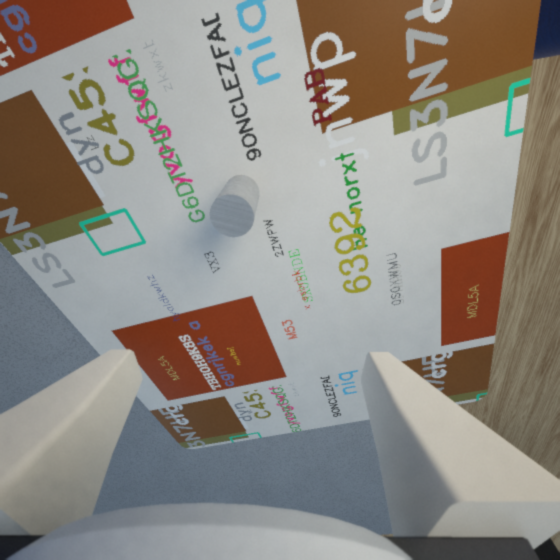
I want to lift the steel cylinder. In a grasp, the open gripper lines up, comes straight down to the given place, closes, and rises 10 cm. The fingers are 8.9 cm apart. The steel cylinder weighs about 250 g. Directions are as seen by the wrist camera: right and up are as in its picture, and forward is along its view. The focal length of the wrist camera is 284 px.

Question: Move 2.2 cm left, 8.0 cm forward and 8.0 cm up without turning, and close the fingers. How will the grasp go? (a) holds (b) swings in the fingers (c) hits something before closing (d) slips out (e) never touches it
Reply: a

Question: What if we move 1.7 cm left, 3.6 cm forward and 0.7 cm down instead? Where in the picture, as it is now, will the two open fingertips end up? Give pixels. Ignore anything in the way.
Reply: [139, 358] and [310, 359]

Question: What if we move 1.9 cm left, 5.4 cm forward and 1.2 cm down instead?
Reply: [151, 357] and [303, 358]

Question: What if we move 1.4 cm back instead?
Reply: [117, 376] and [375, 378]

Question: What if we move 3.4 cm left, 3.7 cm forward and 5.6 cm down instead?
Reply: [108, 450] and [278, 451]

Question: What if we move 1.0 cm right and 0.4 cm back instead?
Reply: [159, 367] and [392, 369]

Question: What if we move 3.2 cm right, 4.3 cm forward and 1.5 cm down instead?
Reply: [237, 368] and [399, 369]
